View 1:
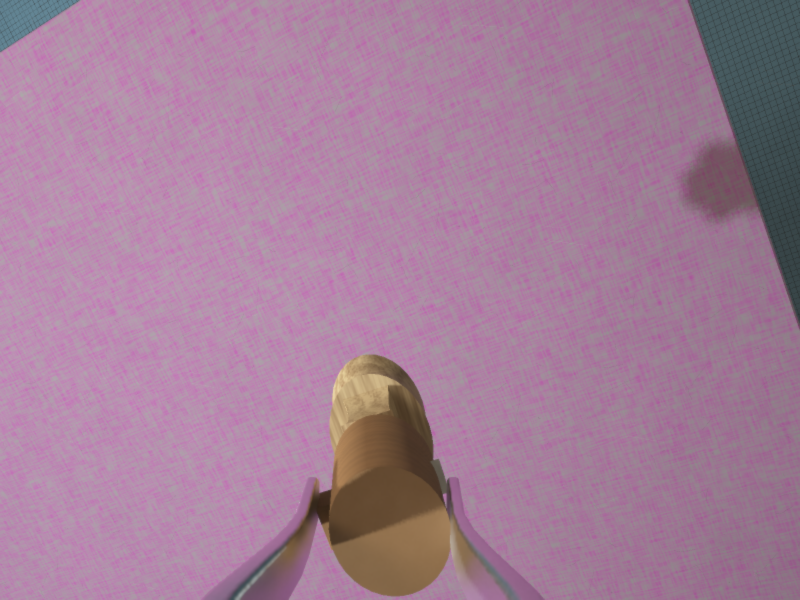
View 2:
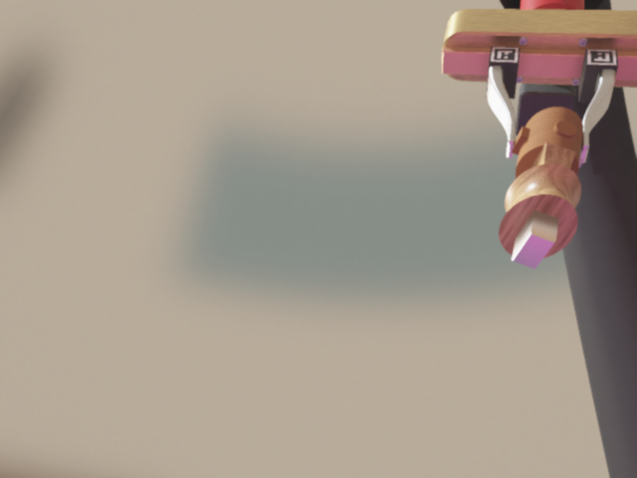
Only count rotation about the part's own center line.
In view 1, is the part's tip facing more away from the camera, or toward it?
away

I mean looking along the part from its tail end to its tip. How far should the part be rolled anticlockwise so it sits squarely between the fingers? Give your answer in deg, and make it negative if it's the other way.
-17

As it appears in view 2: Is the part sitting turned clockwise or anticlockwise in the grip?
clockwise

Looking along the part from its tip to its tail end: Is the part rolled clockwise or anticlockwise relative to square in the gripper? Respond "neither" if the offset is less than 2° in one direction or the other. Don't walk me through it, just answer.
clockwise

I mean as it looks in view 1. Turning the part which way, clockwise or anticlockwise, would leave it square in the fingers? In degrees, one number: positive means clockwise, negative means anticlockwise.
17
